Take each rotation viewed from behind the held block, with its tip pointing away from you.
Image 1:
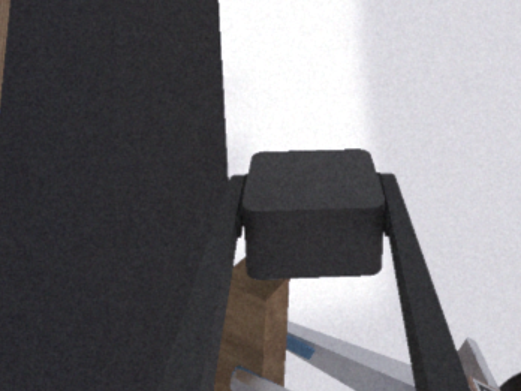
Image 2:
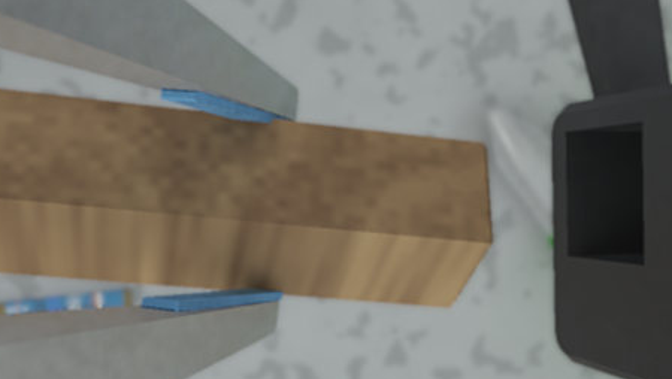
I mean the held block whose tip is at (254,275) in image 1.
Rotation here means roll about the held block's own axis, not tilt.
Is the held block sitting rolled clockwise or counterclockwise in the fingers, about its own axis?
Counterclockwise
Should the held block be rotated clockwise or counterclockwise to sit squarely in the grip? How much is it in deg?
30° clockwise
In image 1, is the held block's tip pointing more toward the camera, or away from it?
Toward
